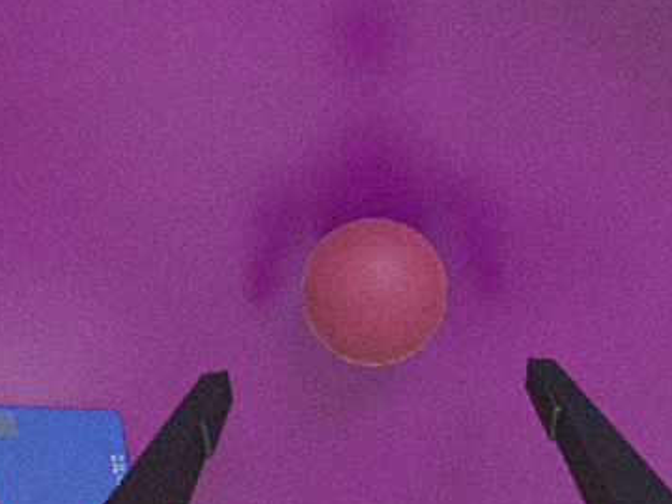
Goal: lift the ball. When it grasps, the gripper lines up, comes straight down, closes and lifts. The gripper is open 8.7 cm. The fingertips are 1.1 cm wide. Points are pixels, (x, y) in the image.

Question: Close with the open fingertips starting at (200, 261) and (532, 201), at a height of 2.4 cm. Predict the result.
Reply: A finger catches its edge, and pushes it aside.
